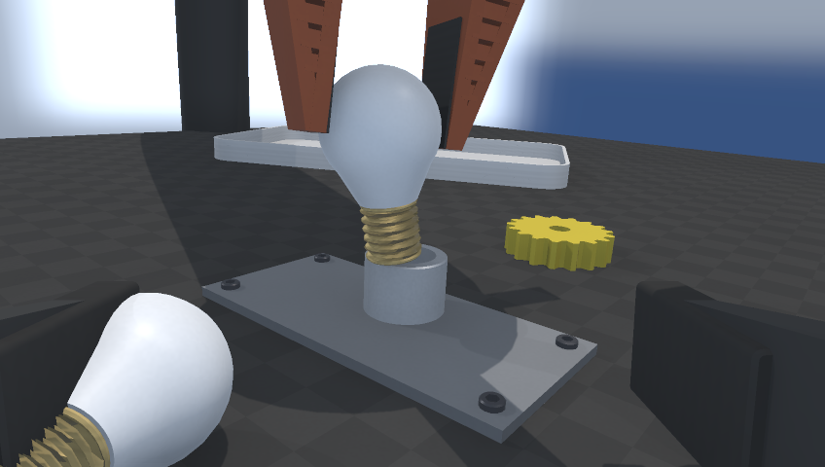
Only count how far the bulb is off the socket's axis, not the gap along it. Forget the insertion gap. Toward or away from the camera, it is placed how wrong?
Too much toward the camera
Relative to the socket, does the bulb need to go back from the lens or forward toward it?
Back from the lens, 9 mm.
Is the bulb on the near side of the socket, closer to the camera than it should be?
Yes
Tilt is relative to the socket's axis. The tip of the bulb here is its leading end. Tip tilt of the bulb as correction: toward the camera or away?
As correction, the tip should be tilted 3° toward the camera.
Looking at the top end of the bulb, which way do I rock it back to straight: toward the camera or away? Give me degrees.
Away from the camera, 3°
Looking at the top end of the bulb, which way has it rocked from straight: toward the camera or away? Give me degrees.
Toward the camera, 3°
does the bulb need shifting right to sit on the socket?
yes
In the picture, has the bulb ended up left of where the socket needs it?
Yes
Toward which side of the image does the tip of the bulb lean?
Right
